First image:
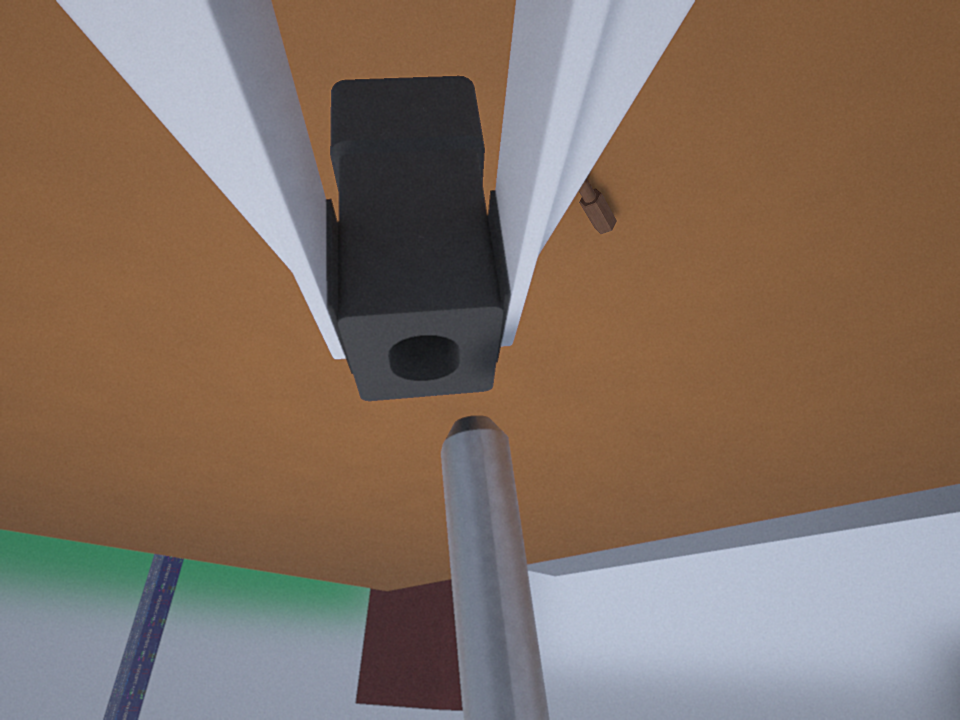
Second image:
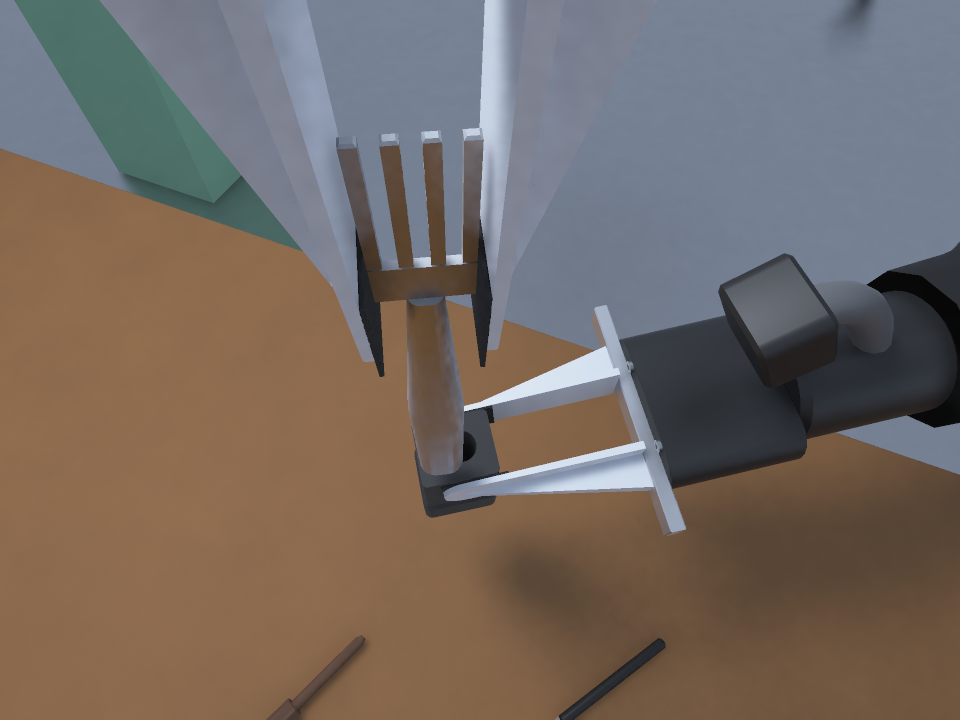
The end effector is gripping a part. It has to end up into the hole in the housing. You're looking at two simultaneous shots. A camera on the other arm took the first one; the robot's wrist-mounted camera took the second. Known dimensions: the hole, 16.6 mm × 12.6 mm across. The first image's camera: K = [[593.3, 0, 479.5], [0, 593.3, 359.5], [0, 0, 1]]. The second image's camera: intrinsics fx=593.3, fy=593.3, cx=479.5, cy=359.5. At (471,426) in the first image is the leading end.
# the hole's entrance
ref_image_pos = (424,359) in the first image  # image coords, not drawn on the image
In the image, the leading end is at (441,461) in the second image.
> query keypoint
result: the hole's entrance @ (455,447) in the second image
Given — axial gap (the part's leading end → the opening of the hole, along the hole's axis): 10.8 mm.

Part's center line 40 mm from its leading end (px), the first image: (500,675)
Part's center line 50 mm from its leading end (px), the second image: (437,416)
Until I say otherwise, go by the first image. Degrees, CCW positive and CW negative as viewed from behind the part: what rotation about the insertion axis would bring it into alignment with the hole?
5.6°
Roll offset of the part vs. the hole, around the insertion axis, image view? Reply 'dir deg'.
cw 5.6
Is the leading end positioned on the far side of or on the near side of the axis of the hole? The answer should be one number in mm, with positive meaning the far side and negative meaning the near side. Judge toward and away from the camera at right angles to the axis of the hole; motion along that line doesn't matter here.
6.8
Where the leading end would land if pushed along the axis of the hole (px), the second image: (442,469)
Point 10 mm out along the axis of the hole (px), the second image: (455,439)
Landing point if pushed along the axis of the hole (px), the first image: (465,373)
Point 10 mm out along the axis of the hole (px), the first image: (428,410)
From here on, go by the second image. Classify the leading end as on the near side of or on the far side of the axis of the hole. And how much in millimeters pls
Near side, 8.3 mm
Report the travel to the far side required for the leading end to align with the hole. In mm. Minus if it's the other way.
8.3
